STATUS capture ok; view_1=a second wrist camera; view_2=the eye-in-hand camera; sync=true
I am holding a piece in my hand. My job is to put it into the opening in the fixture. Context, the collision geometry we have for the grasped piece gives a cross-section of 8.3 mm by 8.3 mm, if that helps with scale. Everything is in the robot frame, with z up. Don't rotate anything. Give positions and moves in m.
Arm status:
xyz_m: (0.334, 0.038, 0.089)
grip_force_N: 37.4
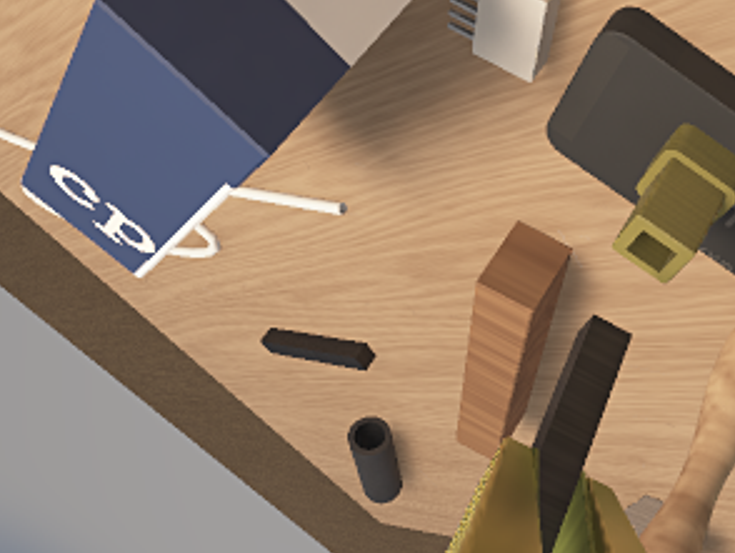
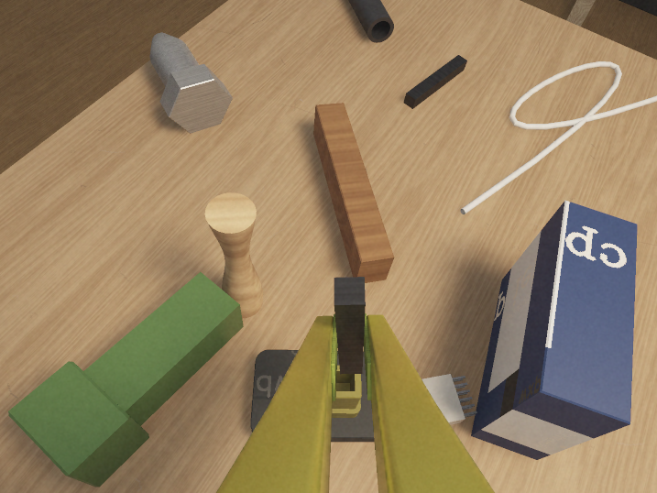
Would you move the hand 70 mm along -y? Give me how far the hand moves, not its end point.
(0.000, -0.070, 0.000)
